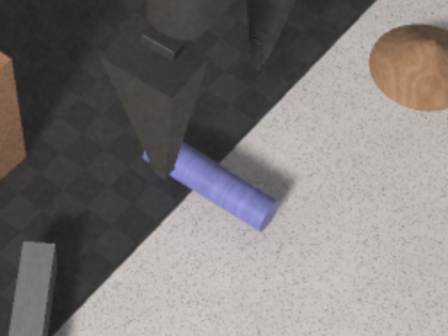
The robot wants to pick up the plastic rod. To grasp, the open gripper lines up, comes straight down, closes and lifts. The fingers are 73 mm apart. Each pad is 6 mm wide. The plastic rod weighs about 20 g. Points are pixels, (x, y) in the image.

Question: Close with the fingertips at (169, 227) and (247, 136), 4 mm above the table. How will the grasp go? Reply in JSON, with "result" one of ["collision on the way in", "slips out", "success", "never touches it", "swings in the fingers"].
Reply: {"result": "success"}
